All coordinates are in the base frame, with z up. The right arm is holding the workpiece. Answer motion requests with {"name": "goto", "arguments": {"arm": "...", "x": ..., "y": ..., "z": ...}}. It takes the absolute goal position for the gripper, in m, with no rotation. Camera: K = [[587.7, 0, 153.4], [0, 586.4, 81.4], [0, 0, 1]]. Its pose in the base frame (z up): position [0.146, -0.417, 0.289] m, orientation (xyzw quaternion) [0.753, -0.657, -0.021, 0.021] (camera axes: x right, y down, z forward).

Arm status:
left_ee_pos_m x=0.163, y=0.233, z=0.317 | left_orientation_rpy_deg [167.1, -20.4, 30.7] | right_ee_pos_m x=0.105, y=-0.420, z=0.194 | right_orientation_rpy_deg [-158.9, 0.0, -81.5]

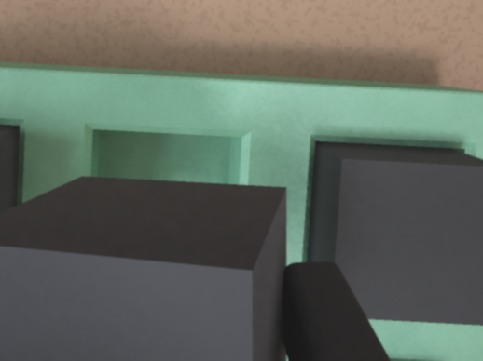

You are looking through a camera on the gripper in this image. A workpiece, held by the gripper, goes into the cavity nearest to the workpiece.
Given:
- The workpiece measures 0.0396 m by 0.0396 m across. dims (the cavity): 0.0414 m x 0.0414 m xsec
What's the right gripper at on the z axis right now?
0.194
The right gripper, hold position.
{"name": "goto", "arguments": {"arm": "right", "x": 0.105, "y": -0.420, "z": 0.194}}
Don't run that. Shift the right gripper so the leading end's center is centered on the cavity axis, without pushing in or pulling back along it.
{"name": "goto", "arguments": {"arm": "right", "x": 0.105, "y": -0.418, "z": 0.194}}
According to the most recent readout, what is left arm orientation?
[167.1, -20.4, 30.7]
